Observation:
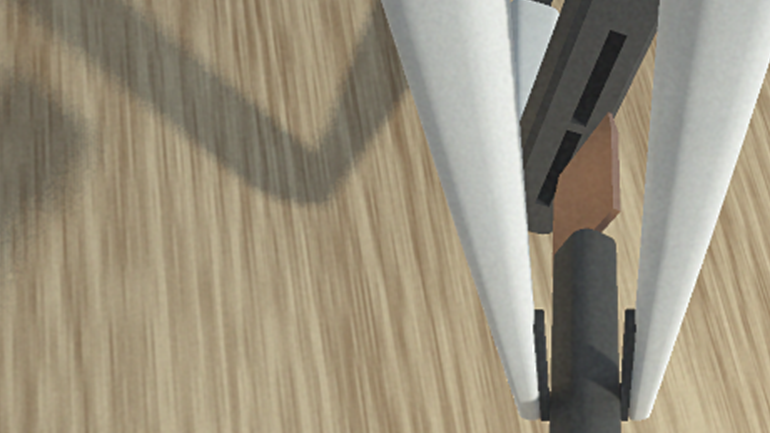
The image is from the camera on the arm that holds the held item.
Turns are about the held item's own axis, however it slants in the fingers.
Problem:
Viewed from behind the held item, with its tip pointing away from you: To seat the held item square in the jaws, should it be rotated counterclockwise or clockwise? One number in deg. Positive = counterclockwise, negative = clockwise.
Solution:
32
